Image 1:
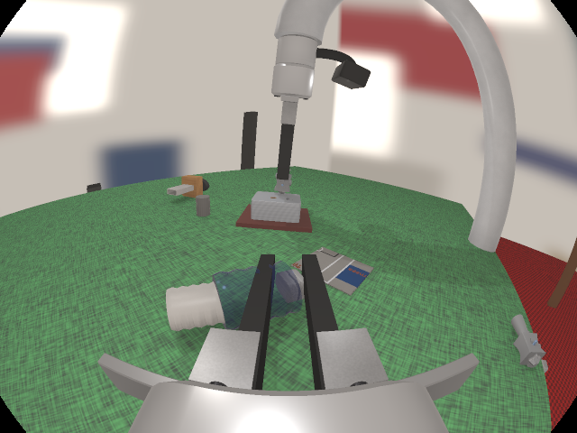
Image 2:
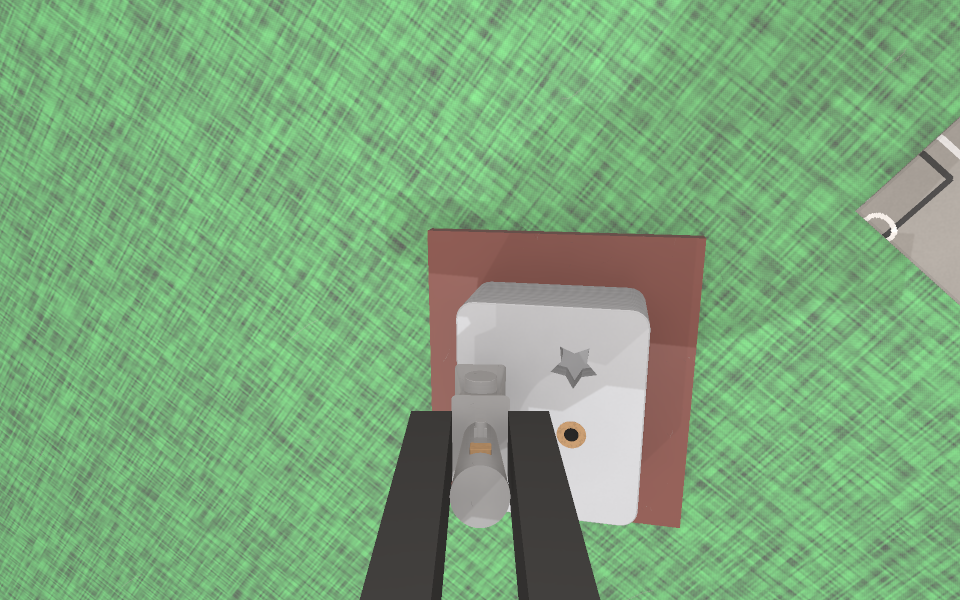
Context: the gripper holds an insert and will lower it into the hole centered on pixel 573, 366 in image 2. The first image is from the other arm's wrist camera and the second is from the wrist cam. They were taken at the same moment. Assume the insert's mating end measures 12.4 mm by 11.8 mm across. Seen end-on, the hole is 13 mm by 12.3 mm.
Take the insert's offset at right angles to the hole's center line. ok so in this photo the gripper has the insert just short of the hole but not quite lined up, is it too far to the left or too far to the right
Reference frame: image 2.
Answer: too far to the left

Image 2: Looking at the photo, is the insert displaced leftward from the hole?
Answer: Yes

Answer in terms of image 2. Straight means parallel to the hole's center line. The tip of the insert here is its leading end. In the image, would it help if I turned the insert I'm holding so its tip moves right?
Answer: Yes

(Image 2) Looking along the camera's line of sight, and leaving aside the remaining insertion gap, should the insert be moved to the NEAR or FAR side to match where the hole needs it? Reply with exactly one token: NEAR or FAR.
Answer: NEAR

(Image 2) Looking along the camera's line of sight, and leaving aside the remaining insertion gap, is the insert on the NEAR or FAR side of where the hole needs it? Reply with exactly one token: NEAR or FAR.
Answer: FAR

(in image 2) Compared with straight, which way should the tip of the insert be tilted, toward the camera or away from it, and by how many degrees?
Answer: Toward the camera, 5°

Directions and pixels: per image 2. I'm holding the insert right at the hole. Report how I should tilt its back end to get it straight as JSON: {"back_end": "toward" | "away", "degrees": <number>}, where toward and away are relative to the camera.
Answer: {"back_end": "away", "degrees": 5}
